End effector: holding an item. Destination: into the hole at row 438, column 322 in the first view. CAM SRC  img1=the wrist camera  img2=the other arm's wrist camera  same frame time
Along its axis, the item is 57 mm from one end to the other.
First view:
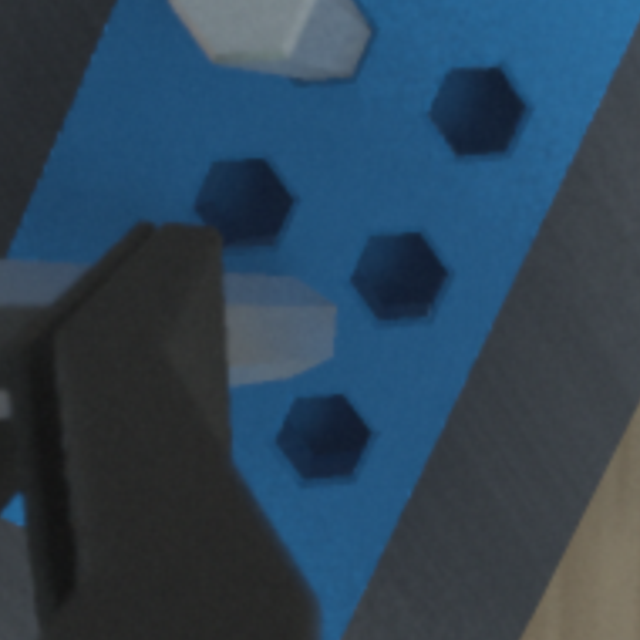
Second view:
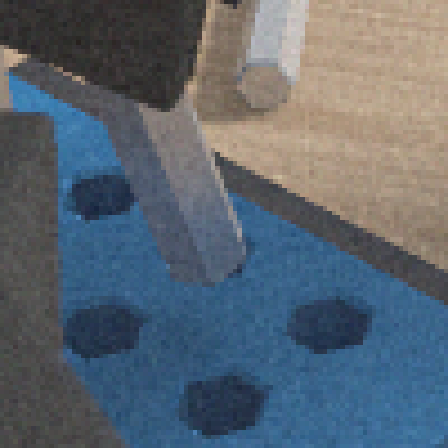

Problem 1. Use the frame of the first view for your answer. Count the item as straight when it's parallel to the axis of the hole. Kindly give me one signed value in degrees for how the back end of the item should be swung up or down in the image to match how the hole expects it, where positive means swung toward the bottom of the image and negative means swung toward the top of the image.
+8°
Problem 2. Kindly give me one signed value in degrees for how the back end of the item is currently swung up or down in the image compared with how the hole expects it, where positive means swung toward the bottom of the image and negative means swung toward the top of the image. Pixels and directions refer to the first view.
-8°
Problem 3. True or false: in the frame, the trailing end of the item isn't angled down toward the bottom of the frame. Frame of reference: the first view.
True
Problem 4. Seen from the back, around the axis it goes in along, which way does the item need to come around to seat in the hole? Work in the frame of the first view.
Clockwise
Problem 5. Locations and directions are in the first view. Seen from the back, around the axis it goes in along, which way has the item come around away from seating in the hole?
Counterclockwise
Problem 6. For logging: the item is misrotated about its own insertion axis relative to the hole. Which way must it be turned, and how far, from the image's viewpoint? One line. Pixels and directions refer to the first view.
clockwise 22 degrees
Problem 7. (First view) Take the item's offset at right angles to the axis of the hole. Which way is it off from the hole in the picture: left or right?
Left
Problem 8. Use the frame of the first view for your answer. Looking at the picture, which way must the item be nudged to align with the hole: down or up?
Down
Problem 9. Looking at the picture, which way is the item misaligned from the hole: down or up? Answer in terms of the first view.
Up
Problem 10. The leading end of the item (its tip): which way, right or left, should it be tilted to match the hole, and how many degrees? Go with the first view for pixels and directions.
Left, 13°
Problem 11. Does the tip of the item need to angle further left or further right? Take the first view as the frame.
Further left
